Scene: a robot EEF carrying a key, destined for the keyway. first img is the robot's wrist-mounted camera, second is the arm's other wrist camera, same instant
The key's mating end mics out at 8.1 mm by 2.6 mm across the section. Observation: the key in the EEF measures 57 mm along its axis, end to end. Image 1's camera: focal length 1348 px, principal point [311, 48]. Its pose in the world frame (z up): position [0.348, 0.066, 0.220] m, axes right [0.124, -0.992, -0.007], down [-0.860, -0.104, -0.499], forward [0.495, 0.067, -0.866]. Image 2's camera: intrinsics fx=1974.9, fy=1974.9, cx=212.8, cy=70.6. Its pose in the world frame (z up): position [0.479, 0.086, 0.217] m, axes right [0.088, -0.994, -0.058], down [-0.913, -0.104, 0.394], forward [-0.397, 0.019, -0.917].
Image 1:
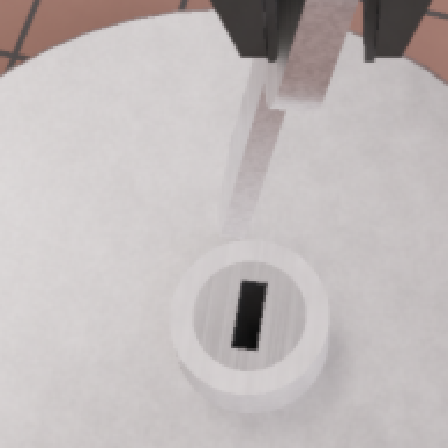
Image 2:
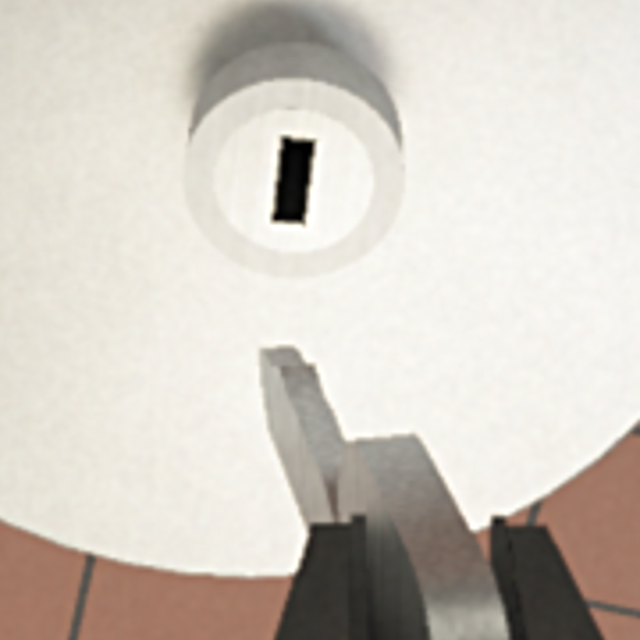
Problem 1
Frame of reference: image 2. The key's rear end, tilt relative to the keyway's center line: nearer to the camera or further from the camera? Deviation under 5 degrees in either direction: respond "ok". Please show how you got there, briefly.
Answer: Tip at [275, 360]
30 mm back along its center line: [360, 560]
If it were straight, that would be at [261, 621]
The difference has a component of 58.1 px nearer to the camera
At about 13.5 px/mm, that's 58.1 / 13.5 = 4.3 mm
Its rear end leans asin(4.3 / 30) = 8° that way, so its tip points further from the camera
Answer: Nearer
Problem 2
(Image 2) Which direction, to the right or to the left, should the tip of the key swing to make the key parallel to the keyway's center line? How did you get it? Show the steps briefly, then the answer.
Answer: Tip at [275, 360]
30 mm back along its center line: [360, 560]
If it were straight, that would be at [261, 621]
The difference has a component of 95.6 px to the right
At about 16.59 px/mm, that's 95.6 / 16.59 = 5.8 mm
Its rear end leans asin(5.8 / 30) = 11° that way, so its tip points to the left
Answer: Right
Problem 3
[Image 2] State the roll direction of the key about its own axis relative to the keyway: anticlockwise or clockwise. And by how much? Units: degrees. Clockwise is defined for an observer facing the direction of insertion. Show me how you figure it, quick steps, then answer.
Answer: Across its tip, its midline runs from [258, 362] to [292, 359]
Matched to the keyway, that would run from [258, 360] to [292, 361]
So it's rolled about 7° anticlockwise
Answer: Anticlockwise, 7 degrees
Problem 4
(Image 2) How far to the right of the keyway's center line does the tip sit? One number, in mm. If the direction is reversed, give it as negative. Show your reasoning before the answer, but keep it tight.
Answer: Tip at [275, 360], keyway at [293, 181]
Gap along the axis ≈ 30.3 mm
Pushed straight in, it lands at [285, 180]
Its miss has a component of 7.9 px to the left
Scale that way ≈ 11.29 px/mm
Offset = 7.9 / 11.29 = 0.7 mm
Answer: -0.7
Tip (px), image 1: [229, 218]
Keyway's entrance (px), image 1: [249, 315]
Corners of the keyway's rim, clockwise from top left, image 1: [241, 279], [267, 282], [257, 351], [230, 348]
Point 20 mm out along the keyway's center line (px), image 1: [241, 255]
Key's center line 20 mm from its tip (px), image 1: [261, 109]
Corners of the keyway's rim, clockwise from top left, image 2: [279, 134], [317, 138], [307, 226], [269, 223]
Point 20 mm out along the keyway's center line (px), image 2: [288, 293]
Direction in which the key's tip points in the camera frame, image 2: [-0.14, -0.26, 0.96]
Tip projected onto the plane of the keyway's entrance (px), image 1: [243, 314]
